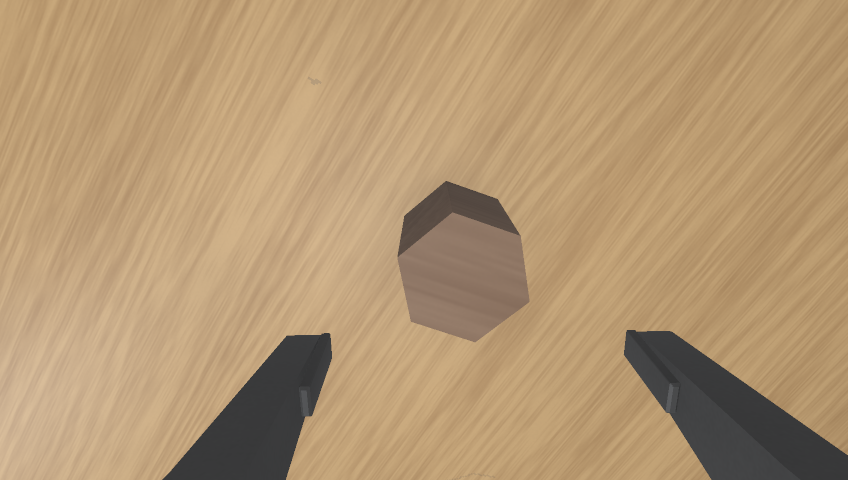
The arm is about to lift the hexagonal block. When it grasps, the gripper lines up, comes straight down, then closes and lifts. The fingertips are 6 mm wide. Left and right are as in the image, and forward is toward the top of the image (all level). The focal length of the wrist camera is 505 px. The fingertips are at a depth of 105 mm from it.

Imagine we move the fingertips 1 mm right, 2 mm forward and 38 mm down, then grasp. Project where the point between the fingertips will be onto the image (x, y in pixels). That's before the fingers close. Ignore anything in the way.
(469, 272)

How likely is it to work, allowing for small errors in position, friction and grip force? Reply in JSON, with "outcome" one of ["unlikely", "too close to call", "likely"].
{"outcome": "likely"}

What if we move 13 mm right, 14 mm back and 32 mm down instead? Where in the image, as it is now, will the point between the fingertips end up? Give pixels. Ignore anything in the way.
(513, 332)

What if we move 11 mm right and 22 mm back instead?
(524, 434)
